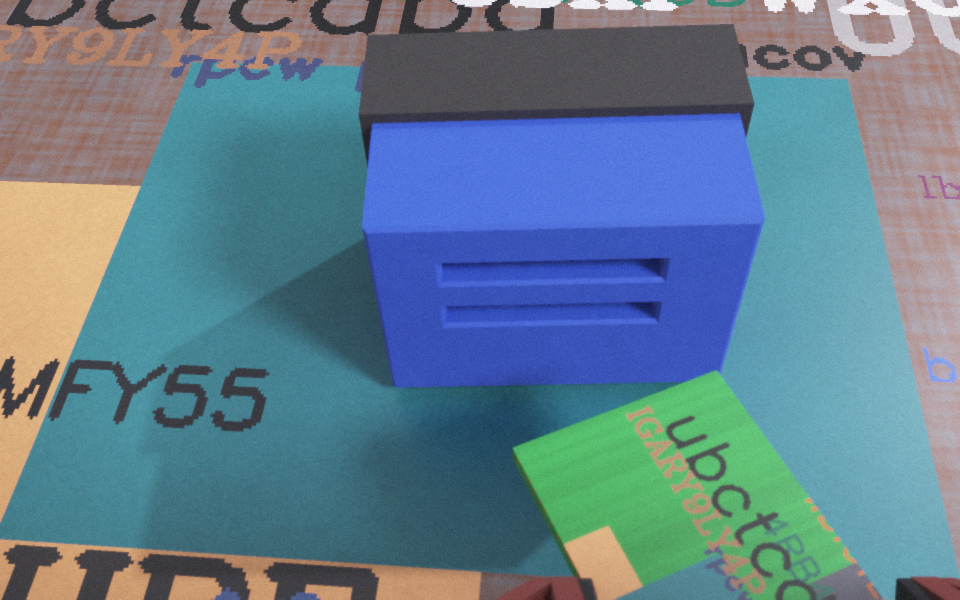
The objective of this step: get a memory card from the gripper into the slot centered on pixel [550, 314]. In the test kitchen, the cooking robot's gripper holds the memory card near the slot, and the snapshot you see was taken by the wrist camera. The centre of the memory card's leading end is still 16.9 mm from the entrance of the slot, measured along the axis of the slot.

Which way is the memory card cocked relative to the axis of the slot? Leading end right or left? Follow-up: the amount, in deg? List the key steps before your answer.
Leading end at [615, 412]
20 mm back along its center line: [719, 578]
If it were straight, that would be at [634, 598]
The difference has a component of 87.4 px right
At about 10.97 px/mm, that's 87.4 / 10.97 = 8.0 mm
Its back end leans asin(8.0 / 20) = 24° that way, so its leading end points left
Answer: Left, 24°
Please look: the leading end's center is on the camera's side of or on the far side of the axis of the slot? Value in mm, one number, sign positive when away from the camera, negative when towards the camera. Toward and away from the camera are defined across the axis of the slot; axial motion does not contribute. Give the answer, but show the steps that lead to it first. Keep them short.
Leading end at [615, 412], slot at [550, 314]
Gap along the axis ≈ 16.9 mm
Pushed straight in, it lands at [603, 286]
Its miss has a component of 24.0 px towards the camera
Scale that way ≈ 5.21 px/mm
Offset = 24.0 / 5.21 = 4.6 mm
Answer: -4.6
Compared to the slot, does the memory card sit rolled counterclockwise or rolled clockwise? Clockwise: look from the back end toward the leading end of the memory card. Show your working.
Across its leading end, its midline runs from [511, 452] to [714, 374]
Matched to the slot, that would run from [511, 454] to [714, 372]
So it's rolled about 2° clockwise
Answer: Clockwise
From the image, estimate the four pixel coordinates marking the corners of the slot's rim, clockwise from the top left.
[444, 308], [658, 303], [655, 321], [445, 325]
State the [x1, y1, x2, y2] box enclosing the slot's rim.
[444, 303, 658, 325]
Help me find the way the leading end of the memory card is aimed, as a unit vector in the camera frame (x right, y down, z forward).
[-0.40, -0.70, 0.59]
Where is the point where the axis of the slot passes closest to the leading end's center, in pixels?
[557, 438]
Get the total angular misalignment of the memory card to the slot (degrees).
24°
